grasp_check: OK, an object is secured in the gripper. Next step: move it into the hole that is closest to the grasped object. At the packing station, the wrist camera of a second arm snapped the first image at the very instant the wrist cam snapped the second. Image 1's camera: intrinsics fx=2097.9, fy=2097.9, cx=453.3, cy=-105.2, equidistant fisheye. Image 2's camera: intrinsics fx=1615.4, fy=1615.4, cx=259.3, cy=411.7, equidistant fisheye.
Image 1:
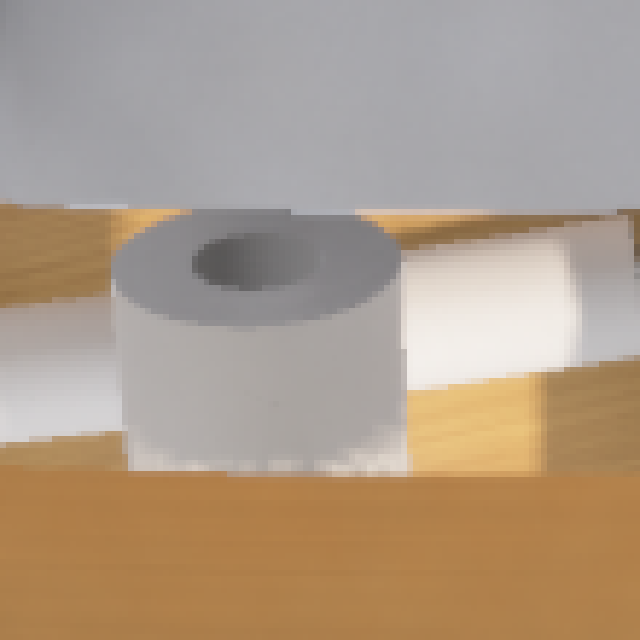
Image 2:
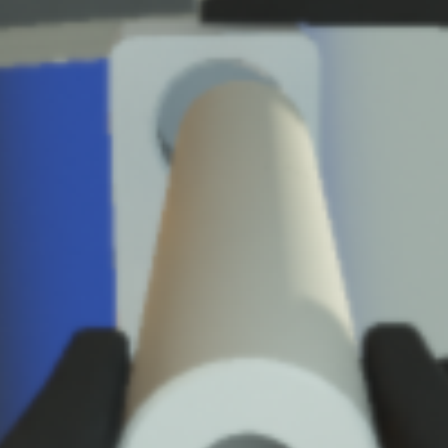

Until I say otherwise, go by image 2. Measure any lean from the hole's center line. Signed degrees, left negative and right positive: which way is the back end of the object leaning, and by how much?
-4°
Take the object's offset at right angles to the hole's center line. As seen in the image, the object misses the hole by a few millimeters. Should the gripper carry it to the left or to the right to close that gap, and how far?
To the left, 3 mm
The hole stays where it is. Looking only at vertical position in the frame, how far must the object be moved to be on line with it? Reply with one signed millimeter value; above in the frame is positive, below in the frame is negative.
+1 mm
